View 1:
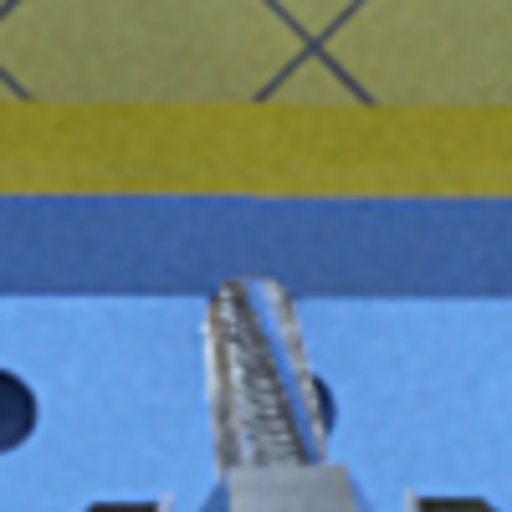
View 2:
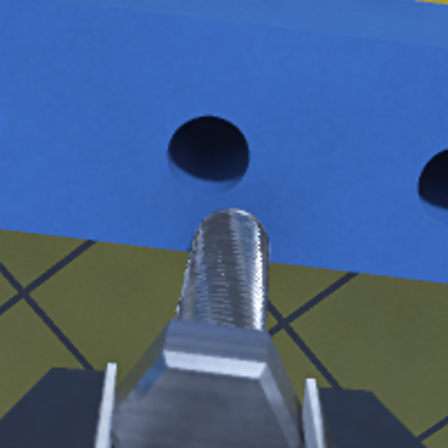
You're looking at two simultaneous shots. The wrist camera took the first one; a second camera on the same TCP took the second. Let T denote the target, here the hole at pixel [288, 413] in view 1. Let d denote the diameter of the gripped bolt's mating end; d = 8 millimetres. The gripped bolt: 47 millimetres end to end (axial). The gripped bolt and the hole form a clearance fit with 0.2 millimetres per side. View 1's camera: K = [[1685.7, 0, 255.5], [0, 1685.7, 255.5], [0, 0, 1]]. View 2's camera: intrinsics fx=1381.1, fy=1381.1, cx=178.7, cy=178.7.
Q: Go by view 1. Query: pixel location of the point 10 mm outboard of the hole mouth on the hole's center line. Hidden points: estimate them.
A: (293, 463)
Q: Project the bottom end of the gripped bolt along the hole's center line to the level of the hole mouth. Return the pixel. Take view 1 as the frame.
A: (249, 315)
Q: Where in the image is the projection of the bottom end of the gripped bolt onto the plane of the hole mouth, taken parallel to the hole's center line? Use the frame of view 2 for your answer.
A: (231, 242)
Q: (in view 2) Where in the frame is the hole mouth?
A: (208, 155)
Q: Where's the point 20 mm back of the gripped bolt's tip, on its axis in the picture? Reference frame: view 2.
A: (222, 311)
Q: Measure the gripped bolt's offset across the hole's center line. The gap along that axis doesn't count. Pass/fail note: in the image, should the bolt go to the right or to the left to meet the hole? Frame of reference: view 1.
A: To the right
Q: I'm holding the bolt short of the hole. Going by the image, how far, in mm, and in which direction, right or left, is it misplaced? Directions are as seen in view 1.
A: 2.7 mm, left
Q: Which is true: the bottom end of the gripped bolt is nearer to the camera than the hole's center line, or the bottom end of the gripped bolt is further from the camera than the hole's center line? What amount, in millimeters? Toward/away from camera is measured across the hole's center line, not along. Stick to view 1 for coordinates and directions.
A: 9.2 mm nearer
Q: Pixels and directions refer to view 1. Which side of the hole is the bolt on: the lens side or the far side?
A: the lens side
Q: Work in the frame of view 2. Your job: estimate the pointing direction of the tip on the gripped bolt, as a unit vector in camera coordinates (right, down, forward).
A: [0.08, -0.25, 0.96]
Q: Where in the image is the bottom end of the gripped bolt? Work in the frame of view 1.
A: (249, 316)
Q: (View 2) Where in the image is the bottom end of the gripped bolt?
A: (231, 243)
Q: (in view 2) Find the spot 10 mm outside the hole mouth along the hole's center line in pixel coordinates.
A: (206, 183)
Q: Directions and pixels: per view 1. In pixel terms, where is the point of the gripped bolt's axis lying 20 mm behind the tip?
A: (264, 419)
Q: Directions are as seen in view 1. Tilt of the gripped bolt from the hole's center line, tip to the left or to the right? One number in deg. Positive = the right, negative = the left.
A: -2.2
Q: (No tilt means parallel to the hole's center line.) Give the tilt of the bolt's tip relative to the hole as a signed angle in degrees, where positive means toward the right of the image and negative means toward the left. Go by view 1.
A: -2.2°
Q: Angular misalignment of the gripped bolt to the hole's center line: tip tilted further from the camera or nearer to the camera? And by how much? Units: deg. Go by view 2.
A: 1.5° further
